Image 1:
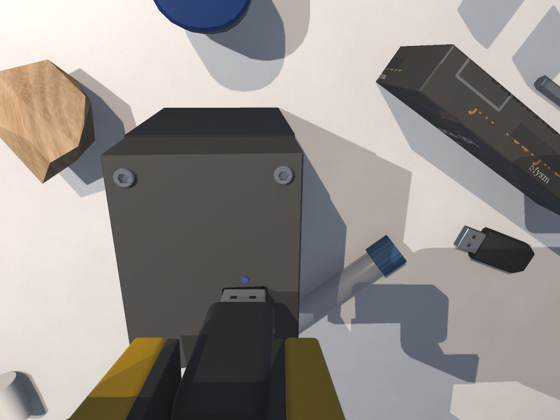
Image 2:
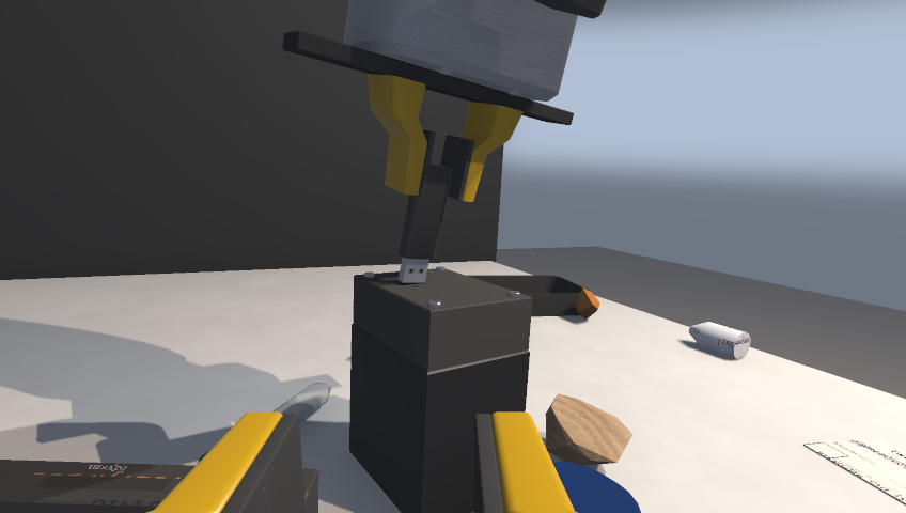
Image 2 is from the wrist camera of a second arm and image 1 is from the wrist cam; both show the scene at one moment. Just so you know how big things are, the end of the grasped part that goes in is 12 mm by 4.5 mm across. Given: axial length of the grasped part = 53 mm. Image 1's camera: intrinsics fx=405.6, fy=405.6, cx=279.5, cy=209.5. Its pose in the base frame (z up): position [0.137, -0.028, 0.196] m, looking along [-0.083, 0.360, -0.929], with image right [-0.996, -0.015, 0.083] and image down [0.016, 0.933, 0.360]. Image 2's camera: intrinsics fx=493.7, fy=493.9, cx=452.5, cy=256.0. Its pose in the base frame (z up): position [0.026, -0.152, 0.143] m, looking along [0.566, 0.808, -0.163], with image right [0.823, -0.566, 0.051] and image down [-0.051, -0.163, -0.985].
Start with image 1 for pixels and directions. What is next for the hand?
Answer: Tilt the grasped part's back end 5° to the right and 9° further from the camera, pivoting on its tip. Then slide it straight in.
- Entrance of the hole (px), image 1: [244, 295]
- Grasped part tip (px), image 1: [245, 296]
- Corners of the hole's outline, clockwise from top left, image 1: [222, 288], [266, 286], [266, 301], [223, 303]
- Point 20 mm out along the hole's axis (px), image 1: [245, 339]
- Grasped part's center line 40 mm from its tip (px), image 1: [227, 381]
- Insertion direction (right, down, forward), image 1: [-0.08, -0.36, 0.93]
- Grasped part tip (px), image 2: [411, 281]
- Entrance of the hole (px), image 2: [411, 283]
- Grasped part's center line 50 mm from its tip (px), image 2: [433, 172]
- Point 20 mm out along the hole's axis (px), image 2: [412, 239]
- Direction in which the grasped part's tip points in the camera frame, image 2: [-0.21, 0.95, 0.24]
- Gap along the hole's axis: 0.9 mm
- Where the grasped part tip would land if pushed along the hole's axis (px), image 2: [411, 283]
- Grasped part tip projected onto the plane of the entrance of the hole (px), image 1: [244, 294]
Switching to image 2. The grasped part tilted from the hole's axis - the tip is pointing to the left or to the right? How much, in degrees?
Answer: Left, 9°
